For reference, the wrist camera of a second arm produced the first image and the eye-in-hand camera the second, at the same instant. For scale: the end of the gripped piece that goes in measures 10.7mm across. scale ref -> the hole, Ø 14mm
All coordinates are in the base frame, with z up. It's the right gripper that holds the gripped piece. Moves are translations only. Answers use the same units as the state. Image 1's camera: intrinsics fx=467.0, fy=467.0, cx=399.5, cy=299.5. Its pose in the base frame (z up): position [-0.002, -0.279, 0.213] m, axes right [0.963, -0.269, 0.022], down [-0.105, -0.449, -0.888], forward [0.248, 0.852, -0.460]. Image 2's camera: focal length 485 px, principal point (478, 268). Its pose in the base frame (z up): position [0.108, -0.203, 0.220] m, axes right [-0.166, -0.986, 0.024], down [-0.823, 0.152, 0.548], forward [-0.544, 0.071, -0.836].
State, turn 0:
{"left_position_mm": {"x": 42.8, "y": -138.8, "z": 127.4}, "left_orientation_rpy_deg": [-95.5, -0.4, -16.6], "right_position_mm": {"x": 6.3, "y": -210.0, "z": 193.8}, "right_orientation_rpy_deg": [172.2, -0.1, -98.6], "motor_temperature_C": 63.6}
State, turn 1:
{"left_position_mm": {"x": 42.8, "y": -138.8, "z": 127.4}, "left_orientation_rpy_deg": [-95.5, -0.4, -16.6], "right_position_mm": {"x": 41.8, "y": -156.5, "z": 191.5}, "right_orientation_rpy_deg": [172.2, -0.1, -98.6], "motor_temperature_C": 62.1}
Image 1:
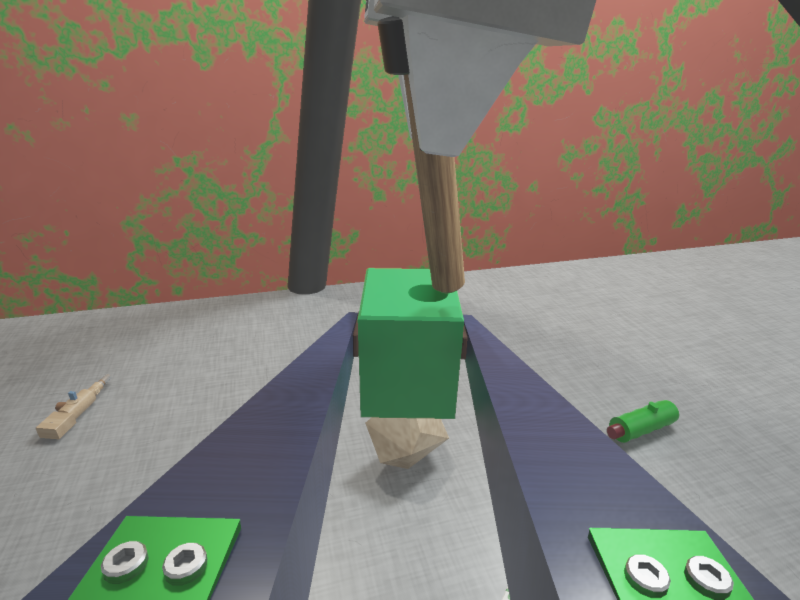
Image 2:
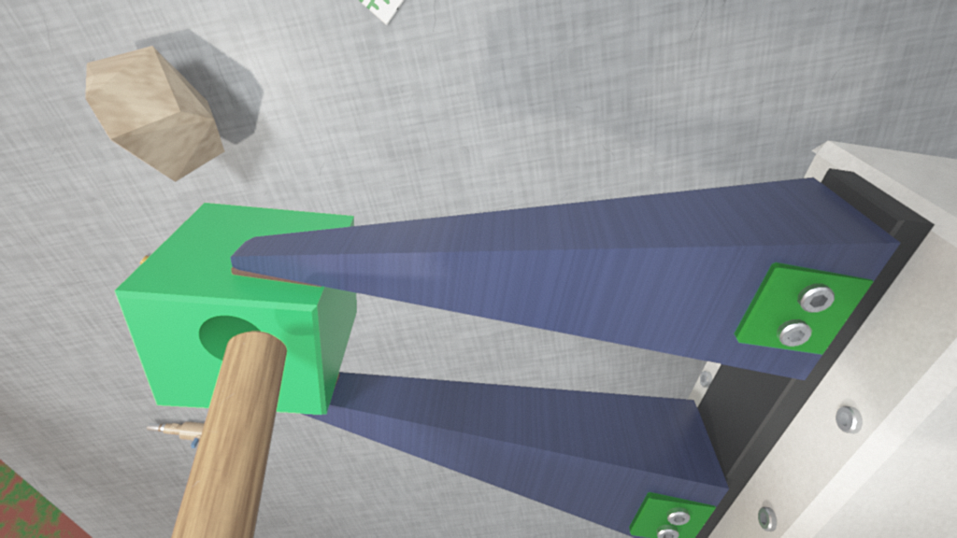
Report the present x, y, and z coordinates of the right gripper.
{"x": 41.8, "y": -156.5, "z": 191.5}
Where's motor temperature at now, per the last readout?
62.1 C
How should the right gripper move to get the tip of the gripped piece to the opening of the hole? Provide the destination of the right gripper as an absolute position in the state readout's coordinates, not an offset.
{"x": 38.3, "y": -146.8, "z": 185.0}
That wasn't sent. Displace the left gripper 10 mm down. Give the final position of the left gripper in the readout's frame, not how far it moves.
{"x": 42.8, "y": -138.8, "z": 117.4}
